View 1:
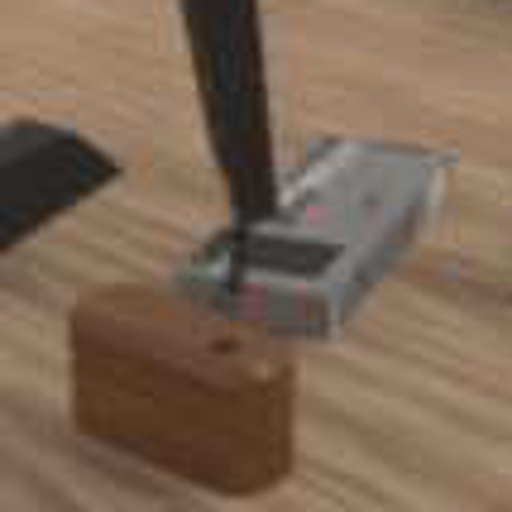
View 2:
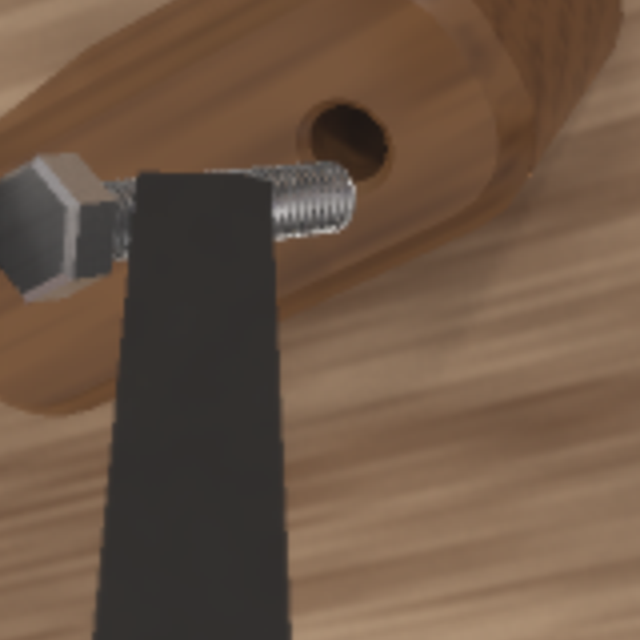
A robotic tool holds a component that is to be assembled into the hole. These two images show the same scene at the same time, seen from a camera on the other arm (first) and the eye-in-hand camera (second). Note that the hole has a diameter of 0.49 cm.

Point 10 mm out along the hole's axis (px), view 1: [222, 290]
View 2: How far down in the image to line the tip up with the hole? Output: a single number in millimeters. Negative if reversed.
1.2
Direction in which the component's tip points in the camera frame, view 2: [0.68, 0.02, 0.74]
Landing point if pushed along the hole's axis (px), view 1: [233, 349]
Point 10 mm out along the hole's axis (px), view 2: [285, 216]
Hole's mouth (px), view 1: [223, 344]
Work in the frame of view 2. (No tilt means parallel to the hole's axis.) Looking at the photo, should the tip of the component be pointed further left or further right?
It should be pointed further left.
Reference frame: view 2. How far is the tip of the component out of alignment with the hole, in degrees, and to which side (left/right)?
23 degrees, right
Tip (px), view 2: [331, 196]
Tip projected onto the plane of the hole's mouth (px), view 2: [382, 135]
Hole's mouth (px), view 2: [344, 147]
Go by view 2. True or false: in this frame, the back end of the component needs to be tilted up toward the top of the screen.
False
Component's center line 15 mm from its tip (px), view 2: [135, 218]
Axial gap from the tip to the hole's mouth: 9.1 mm
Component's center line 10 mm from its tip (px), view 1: [239, 240]
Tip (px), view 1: [232, 300]
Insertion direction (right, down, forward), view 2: [0.35, -0.28, 0.89]
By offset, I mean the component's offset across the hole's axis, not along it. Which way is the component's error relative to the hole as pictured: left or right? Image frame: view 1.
Right
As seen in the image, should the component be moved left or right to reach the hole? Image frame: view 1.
Left
